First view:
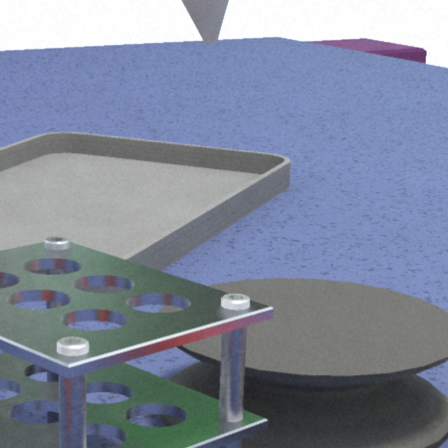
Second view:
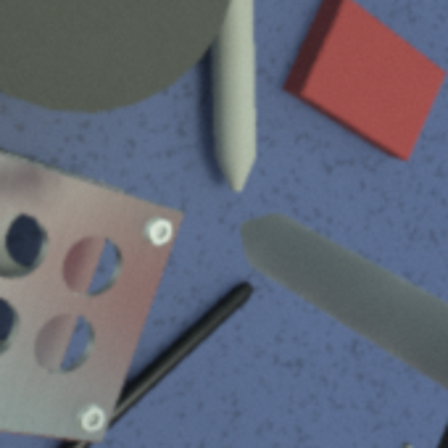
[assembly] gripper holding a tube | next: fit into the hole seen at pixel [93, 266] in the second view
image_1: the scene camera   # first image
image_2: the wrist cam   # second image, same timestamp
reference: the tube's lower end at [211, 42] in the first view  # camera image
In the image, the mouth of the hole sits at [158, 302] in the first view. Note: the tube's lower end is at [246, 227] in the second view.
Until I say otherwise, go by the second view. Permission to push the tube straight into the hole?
Not yet. Swing the tube's back end 6° up in the image and 6° farther from the camera, pivoting on its tip. Shift the tube 17.9 mm down in the image and 7.8 mm farther from the camera. Then slide it straight in.
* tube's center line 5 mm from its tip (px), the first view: [208, 17]
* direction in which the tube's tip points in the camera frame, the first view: [0.11, 0.94, 0.32]
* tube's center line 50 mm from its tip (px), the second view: [408, 322]
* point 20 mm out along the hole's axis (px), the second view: [146, 291]
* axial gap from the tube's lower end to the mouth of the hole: 49.6 mm
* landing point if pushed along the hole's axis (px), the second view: [98, 172]
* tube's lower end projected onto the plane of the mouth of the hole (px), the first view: [203, 279]
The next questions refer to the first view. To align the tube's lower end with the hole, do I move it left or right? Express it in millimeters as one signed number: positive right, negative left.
-9.2
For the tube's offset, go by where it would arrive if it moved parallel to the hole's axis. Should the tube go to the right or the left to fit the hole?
It should go to the left.
